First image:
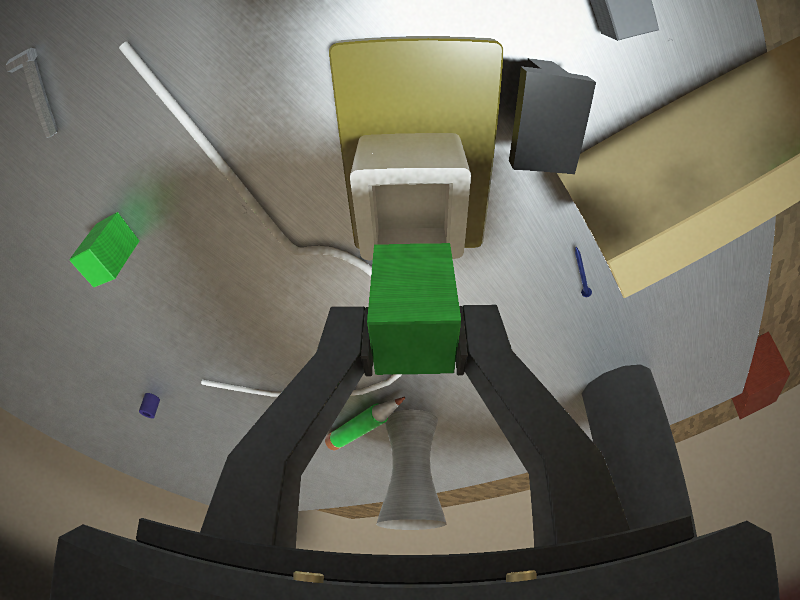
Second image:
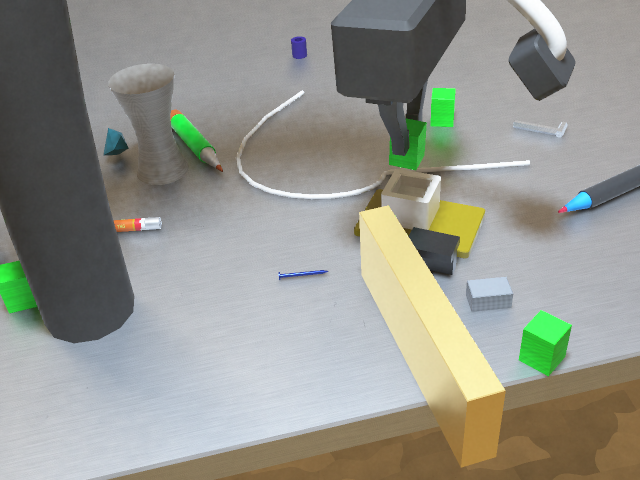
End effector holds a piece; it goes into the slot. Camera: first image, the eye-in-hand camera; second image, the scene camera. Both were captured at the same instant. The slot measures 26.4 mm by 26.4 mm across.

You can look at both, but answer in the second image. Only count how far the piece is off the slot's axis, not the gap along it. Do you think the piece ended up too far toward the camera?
No

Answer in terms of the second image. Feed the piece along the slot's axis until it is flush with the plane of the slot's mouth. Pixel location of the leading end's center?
(406, 184)

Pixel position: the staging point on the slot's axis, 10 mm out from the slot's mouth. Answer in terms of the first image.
(411, 234)

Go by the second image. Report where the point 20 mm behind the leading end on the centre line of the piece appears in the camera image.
(407, 139)

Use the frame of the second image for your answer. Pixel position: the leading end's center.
(406, 160)

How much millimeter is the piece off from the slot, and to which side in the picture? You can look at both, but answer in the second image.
4.1 mm to the left

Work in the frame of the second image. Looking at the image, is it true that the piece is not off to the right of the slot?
Yes

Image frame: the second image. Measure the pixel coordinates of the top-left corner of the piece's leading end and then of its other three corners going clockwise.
(398, 150), (423, 156), (415, 170), (389, 165)

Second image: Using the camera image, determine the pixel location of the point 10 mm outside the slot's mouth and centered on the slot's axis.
(411, 175)

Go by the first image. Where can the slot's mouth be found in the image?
(411, 217)

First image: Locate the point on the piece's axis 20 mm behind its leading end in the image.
(413, 317)

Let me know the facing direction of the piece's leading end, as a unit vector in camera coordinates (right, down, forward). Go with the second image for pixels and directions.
[0.03, 0.76, 0.65]

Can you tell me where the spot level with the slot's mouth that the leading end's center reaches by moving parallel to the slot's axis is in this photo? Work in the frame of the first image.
(411, 227)

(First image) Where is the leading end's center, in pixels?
(412, 271)

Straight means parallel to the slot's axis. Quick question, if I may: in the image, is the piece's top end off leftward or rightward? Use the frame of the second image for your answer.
It is off 2° rightward.

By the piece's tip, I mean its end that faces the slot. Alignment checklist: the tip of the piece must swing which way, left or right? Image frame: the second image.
right

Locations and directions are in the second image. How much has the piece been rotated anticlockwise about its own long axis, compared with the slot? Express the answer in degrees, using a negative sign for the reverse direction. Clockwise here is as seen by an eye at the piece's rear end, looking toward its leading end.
0

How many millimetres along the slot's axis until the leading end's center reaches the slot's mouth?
23.6 mm

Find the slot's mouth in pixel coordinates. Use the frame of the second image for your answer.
(411, 185)
